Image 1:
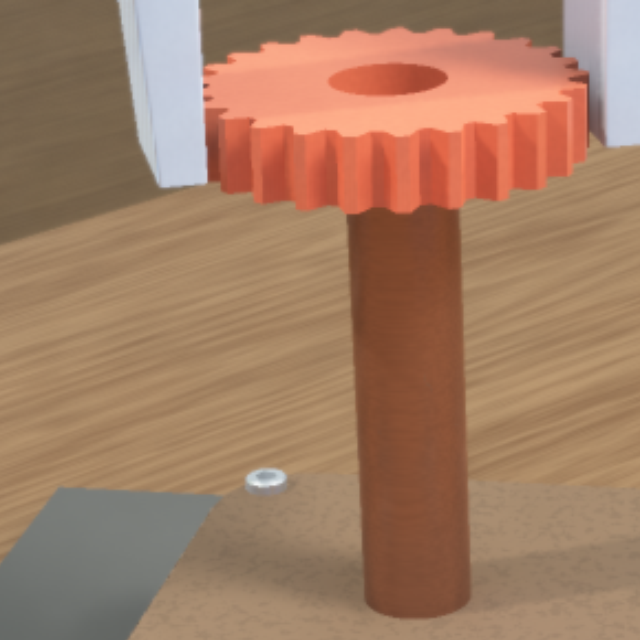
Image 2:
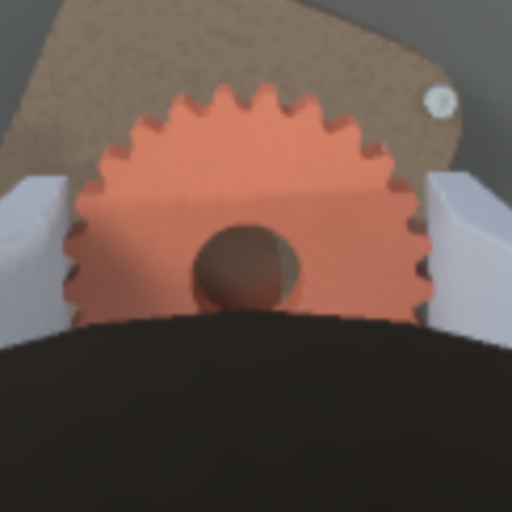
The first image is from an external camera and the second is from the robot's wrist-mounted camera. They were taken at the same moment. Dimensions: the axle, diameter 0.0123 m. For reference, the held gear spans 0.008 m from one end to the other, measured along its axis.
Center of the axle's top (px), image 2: (231, 284)

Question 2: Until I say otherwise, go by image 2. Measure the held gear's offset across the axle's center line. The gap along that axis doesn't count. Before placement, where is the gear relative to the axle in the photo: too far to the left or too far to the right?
It's too far to the right.
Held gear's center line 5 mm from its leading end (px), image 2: (247, 273)
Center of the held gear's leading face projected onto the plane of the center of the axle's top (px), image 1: (389, 163)
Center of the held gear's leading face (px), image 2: (246, 261)
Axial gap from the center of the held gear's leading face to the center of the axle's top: 1 mm

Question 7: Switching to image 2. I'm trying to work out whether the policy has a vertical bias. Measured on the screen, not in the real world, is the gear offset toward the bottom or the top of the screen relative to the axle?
Top

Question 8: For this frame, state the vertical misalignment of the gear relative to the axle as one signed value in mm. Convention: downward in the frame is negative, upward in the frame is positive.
+3 mm
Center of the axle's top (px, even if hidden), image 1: (400, 153)
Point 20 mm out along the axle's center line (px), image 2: (233, 338)
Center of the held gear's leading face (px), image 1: (389, 152)
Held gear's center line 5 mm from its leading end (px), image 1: (388, 106)

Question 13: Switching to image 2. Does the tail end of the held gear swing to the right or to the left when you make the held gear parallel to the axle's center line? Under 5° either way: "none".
none
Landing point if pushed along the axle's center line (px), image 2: (246, 258)

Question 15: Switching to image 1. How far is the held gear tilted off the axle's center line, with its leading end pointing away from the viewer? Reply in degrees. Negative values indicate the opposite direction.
0

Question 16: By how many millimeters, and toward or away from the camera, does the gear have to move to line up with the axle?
3 mm away from the camera.
